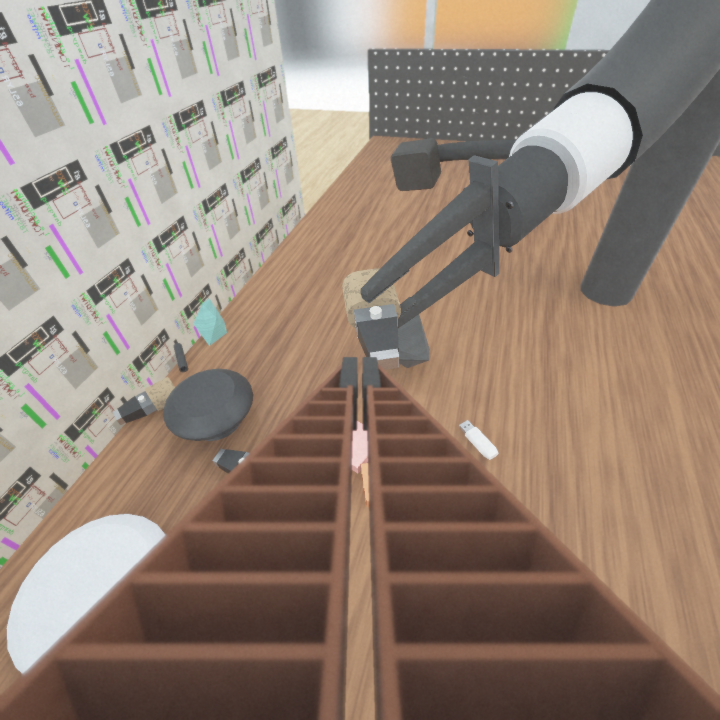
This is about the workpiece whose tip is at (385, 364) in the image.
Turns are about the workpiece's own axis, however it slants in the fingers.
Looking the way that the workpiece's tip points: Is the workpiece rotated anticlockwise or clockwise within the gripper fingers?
anticlockwise

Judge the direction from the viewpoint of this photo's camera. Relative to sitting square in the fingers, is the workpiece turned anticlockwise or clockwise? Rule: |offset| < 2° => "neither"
clockwise

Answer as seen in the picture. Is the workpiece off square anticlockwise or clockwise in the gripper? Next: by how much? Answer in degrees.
12° clockwise

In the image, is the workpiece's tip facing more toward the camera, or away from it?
toward
